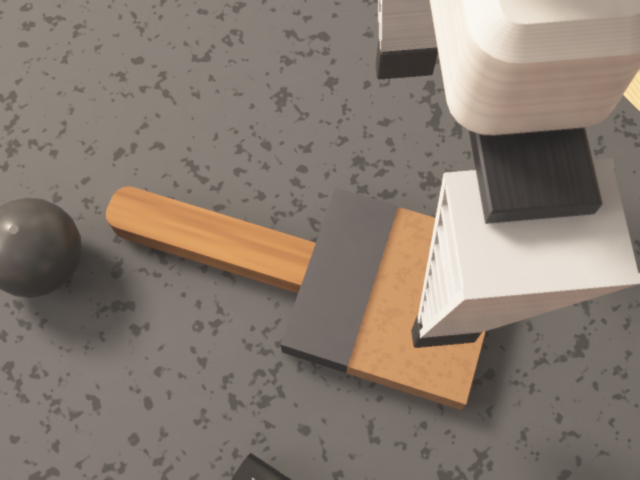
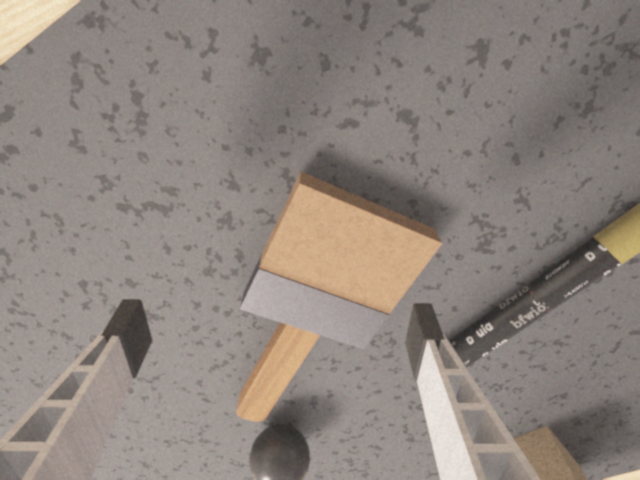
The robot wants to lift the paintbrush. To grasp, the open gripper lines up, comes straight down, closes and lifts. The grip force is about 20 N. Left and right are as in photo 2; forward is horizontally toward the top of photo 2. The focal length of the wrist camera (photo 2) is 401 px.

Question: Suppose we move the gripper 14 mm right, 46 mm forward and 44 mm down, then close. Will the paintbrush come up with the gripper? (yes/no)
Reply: no

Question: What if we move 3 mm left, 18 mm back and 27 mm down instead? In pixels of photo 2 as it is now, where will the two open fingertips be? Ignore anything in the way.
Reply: (172, 306) and (385, 309)

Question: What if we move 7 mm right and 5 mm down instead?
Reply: (170, 311) and (423, 314)
